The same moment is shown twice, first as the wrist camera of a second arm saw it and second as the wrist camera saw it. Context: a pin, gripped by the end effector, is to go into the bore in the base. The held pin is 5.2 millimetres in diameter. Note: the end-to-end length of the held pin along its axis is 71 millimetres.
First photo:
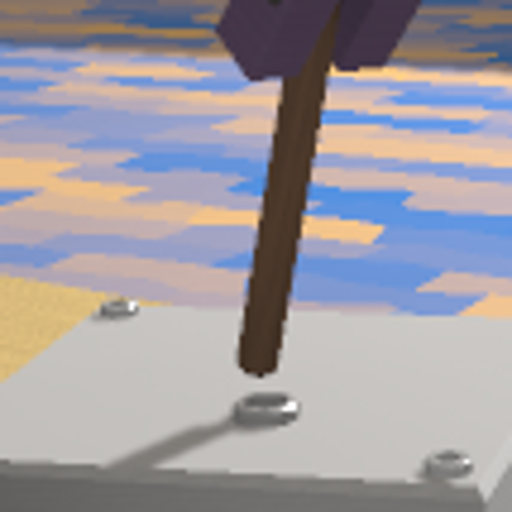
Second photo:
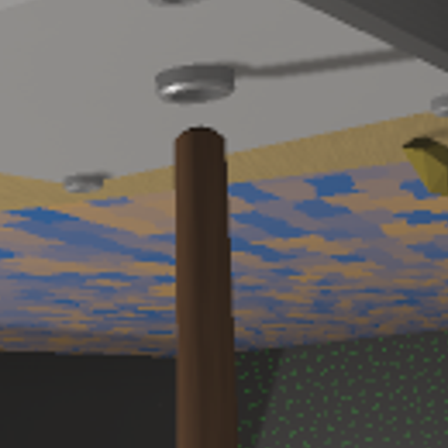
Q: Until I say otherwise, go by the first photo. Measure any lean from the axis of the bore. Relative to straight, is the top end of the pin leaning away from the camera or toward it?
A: It leans 9 degrees toward the camera.
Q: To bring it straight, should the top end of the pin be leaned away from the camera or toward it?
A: Lean it 9 degrees away from the camera.
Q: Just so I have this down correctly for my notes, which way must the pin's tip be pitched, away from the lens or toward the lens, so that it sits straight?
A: Toward
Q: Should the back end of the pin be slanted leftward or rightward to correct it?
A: It should be slanted leftward.
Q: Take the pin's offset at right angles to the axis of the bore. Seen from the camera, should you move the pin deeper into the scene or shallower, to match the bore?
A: Shallower
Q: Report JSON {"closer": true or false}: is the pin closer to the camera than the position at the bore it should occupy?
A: {"closer": false}
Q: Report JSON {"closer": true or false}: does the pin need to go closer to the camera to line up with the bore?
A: {"closer": true}
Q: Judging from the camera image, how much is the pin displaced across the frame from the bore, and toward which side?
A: 1 mm toward the left
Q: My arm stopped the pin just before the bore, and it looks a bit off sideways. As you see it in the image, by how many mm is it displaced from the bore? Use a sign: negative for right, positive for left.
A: +1 mm
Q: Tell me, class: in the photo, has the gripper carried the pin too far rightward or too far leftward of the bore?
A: It has carried it too far leftward.
